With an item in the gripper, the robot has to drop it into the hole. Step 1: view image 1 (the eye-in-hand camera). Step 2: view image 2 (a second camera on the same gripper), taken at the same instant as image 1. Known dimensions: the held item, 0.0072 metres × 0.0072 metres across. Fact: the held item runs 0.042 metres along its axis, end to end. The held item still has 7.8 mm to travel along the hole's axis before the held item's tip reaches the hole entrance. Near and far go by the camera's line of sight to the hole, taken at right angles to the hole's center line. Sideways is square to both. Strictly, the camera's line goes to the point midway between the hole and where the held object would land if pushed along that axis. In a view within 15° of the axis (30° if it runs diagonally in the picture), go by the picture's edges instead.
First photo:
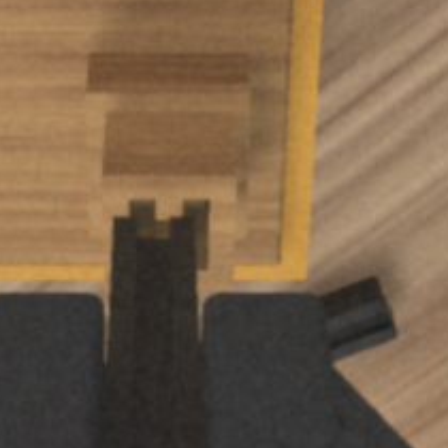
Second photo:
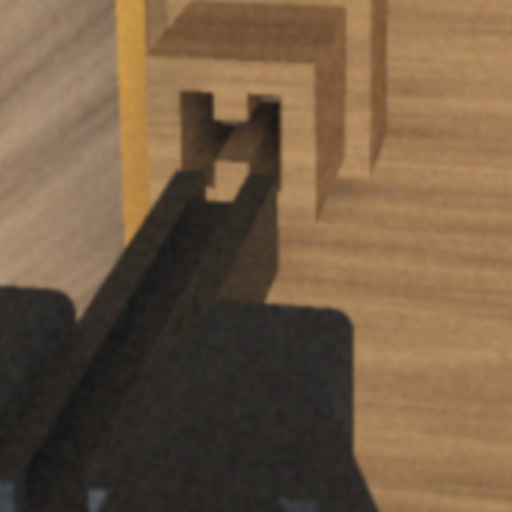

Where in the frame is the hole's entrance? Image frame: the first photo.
(169, 235)
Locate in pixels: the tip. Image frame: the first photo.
(153, 249)
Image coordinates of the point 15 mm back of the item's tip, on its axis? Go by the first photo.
(153, 336)
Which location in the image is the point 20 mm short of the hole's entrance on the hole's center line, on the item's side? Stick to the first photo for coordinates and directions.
(171, 347)
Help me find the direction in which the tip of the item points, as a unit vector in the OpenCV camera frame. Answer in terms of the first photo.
[0.00, -0.53, 0.85]
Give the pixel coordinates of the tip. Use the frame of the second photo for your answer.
(229, 218)
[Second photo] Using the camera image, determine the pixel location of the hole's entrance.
(230, 141)
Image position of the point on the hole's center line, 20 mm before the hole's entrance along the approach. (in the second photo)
(165, 250)
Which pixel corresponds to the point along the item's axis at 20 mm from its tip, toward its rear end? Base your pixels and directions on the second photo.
(159, 345)
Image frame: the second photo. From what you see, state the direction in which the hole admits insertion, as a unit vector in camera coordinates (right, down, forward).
[0.15, -0.31, 0.94]
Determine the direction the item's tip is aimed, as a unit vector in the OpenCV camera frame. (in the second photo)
[0.15, -0.31, 0.94]
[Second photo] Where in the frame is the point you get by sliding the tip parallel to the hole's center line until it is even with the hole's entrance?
(251, 177)
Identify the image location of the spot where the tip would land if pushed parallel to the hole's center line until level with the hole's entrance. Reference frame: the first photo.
(153, 209)
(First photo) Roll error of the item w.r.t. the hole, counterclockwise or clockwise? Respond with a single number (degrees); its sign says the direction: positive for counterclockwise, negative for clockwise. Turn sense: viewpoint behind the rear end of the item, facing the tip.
0.0
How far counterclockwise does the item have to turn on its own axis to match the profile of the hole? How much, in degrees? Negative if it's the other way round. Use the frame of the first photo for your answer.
0.0
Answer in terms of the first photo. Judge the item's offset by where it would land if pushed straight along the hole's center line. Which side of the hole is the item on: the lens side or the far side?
the lens side
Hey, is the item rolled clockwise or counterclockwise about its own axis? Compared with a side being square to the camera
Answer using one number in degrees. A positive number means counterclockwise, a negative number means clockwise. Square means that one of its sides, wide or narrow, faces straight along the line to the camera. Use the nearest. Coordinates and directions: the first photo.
0.0
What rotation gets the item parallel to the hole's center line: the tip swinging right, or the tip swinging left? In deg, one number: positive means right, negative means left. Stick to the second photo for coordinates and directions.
0.0
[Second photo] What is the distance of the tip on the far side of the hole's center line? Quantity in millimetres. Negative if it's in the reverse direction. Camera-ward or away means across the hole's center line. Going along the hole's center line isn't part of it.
+2
